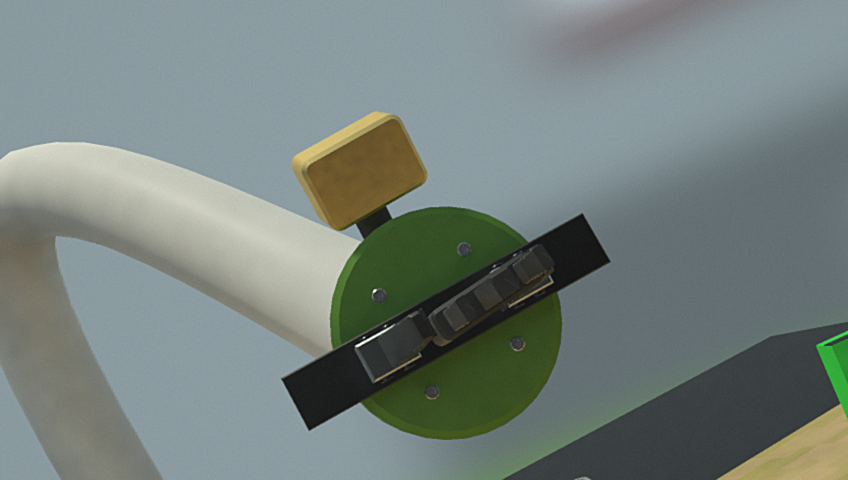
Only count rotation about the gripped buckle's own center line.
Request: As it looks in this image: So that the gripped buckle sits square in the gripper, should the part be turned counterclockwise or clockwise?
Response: Clockwise

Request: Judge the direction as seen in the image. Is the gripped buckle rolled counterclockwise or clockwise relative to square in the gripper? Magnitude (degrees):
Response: 5° counterclockwise
